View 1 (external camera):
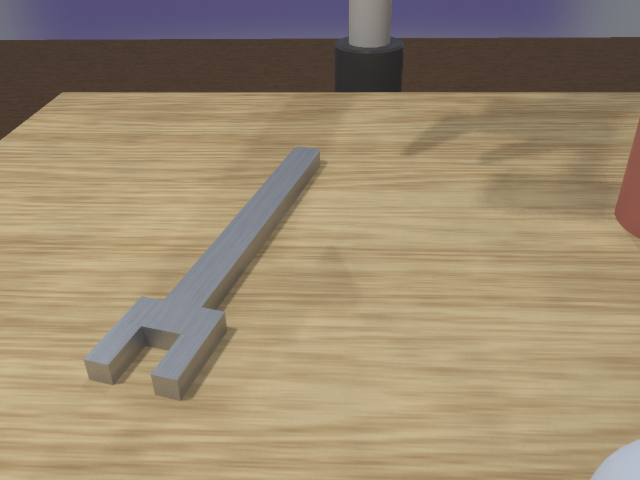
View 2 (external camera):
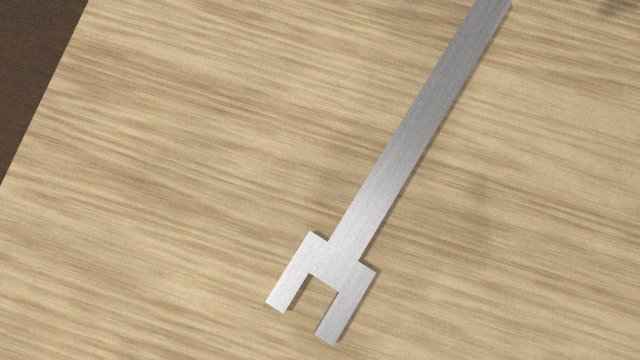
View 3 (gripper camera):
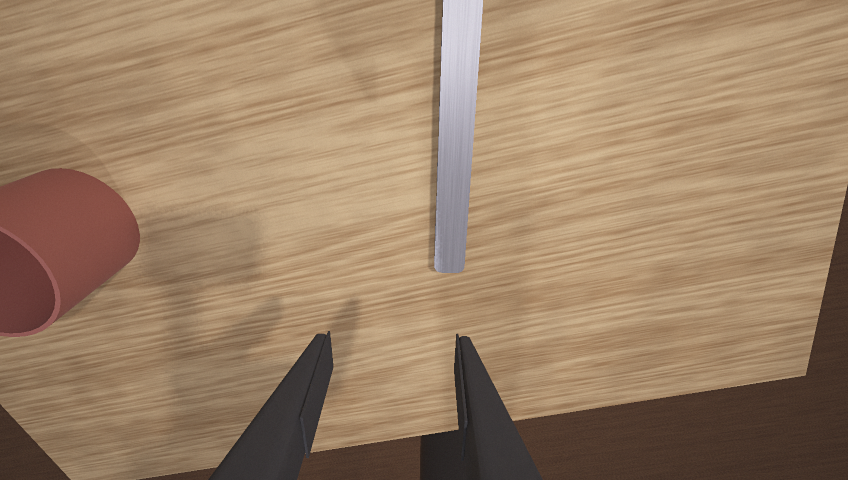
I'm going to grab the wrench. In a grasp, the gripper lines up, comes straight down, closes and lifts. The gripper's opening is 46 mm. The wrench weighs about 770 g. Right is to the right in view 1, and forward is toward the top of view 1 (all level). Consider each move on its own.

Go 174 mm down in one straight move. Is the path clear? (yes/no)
no

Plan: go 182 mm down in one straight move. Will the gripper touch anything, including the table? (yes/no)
yes

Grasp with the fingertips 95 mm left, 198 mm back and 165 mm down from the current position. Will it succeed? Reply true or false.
false

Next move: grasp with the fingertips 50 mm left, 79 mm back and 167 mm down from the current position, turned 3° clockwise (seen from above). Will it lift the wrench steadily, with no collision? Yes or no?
Yes

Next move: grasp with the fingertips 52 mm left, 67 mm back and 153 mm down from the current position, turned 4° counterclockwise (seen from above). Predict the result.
The fingers miss it, and close on air.

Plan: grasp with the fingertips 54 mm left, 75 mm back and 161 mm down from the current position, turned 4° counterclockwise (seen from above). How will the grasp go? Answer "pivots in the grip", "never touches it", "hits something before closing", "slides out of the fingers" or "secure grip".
secure grip
